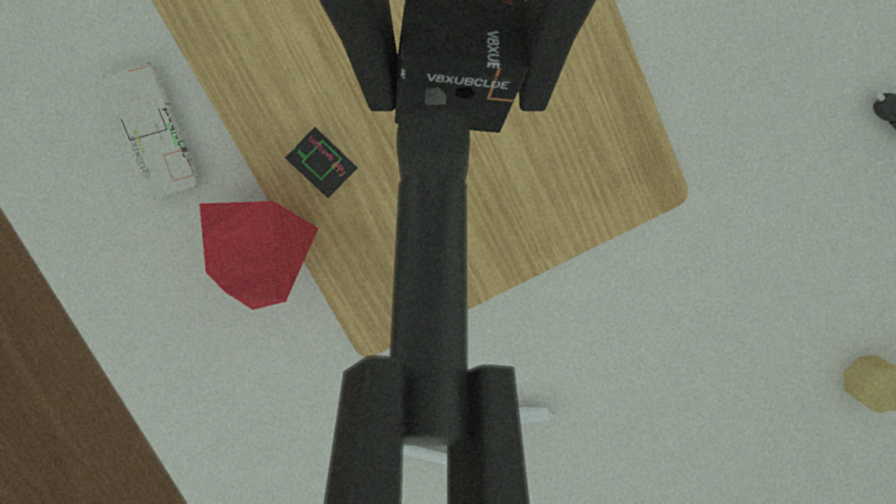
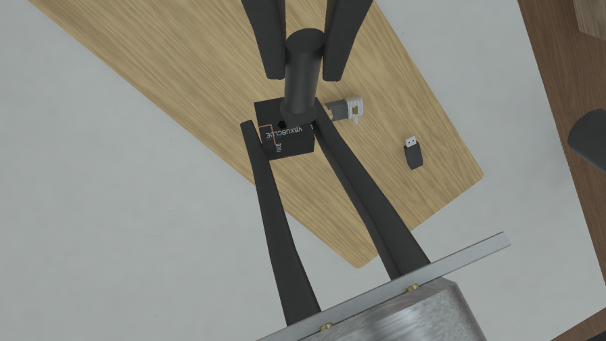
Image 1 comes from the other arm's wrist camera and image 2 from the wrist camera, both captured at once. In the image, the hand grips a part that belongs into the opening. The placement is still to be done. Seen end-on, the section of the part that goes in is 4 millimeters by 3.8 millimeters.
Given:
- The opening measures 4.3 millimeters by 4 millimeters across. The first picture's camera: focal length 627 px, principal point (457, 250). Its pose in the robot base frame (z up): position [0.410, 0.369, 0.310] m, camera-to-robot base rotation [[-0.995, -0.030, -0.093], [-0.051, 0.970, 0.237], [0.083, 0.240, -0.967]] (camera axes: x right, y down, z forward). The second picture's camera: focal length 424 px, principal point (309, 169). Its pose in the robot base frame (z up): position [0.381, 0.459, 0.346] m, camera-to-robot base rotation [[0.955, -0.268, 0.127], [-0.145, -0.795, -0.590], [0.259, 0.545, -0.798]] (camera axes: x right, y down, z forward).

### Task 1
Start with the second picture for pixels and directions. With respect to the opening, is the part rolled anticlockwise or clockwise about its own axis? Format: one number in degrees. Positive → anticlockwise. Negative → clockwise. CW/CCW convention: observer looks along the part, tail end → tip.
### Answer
8

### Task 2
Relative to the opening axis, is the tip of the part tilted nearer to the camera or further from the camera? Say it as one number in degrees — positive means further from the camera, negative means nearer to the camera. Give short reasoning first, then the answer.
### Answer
Tip at (297, 123)
50 mm back along its center line: (303, 63)
If it were straight, that would be at (297, 53)
The difference has a component of 9.9 px nearer to the camera
At about 2.72 px/mm, that's 9.9 / 2.72 = 3.6 mm
Its tail end leans asin(3.6 / 50) = 4° that way, so its tip points further from the camera
So: 4

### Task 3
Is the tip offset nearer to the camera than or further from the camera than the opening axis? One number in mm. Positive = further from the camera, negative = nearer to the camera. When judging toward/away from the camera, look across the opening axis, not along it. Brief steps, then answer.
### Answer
The second picture: tip at (297, 123), opening at (282, 124)
The first picture: tip at (434, 93), opening at (464, 92)
Let g be the gap along the axis, d the offset away from the second picture's camera, and s the offset to the right in the second picture
s ≈ 6.2 mm
In the second picture it looks 0.2 mm out along the axis: 0.44 g + 0.9 d - 0.03 s = 0.2
In the first picture it looks 0.1 mm out along the axis: 0.82 g + 0.54 d - 0.21 s = 0.1
Solving: g = 2.1 mm, d = -0.6 mm
So: -0.6

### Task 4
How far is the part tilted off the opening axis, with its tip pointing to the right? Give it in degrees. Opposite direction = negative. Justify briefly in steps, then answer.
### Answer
Tip at (297, 123)
50 mm back along its center line: (303, 63)
If it were straight, that would be at (297, 53)
The difference has a component of 5.6 px to the right
At about 3.19 px/mm, that's 5.6 / 3.19 = 1.8 mm
Its tail end leans asin(1.8 / 50) = 2° that way, so its tip points to the left
So: -2

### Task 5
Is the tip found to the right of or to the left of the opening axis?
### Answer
right

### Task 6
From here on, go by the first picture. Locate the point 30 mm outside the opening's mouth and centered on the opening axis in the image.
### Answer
(466, 238)

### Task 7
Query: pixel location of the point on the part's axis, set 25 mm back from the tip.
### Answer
(432, 211)

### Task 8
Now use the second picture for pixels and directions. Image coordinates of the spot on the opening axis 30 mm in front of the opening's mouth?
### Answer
(280, 88)

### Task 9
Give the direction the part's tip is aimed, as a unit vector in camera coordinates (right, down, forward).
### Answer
[-0.07, 0.27, 0.96]

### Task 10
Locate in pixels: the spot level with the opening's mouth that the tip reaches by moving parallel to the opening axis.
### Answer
(297, 125)

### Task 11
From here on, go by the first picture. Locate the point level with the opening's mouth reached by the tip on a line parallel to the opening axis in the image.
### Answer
(434, 84)
